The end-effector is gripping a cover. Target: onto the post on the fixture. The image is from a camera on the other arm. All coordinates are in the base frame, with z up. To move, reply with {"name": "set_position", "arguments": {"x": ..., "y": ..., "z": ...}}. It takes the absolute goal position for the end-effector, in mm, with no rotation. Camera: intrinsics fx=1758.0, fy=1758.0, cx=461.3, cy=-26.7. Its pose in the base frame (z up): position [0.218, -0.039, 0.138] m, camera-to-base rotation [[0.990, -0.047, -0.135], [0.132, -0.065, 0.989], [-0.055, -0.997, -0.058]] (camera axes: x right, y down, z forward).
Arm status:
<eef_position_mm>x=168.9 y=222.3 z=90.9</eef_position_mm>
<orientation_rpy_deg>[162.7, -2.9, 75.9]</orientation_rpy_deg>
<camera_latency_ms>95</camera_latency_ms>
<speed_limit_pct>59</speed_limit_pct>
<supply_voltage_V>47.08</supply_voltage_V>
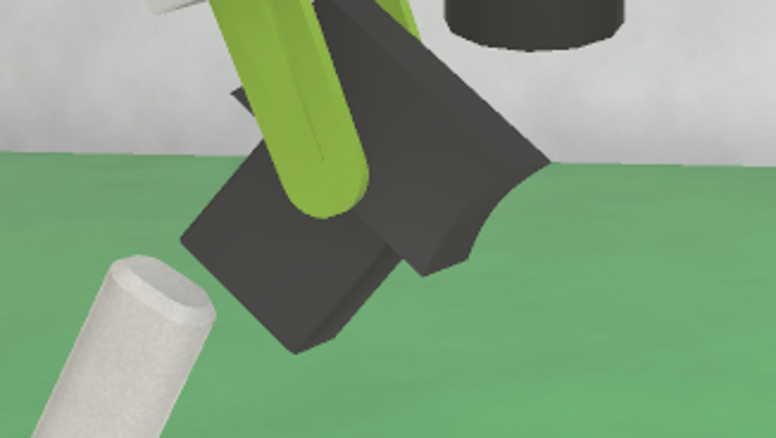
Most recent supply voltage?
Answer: 47.08 V

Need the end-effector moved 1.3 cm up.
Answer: {"name": "set_position", "arguments": {"x": 168.9, "y": 222.3, "z": 103.9}}

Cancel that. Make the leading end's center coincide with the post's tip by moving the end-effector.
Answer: {"name": "set_position", "arguments": {"x": 153.9, "y": 225.5, "z": 91.9}}
